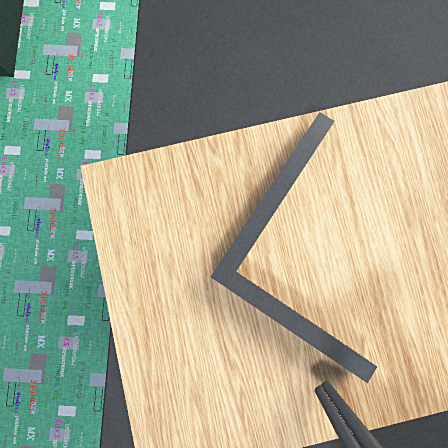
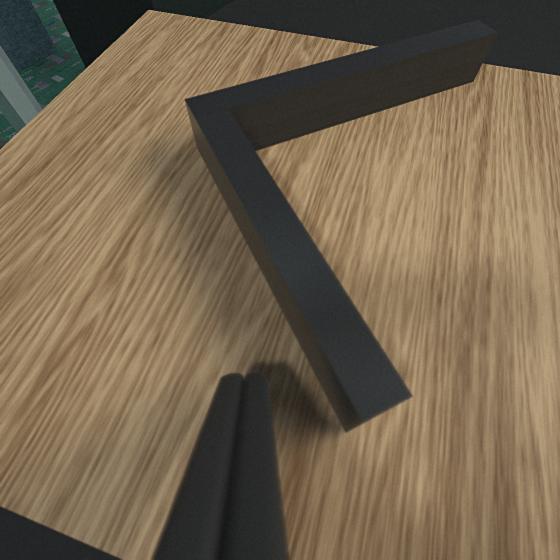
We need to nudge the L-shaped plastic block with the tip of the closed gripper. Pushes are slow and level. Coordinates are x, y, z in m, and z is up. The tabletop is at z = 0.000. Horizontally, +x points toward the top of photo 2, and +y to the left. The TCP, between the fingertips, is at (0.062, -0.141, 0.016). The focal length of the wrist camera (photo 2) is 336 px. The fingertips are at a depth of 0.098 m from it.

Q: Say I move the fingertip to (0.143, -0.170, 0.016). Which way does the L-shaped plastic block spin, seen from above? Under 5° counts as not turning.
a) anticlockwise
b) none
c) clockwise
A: a
